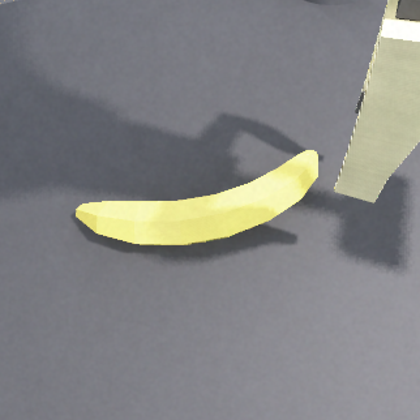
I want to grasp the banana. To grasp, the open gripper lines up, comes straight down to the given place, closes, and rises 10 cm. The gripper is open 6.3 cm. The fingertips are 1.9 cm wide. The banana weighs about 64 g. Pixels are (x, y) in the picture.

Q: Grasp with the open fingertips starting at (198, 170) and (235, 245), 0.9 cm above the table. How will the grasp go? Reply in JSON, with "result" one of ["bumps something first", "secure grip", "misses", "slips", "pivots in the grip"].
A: {"result": "secure grip"}
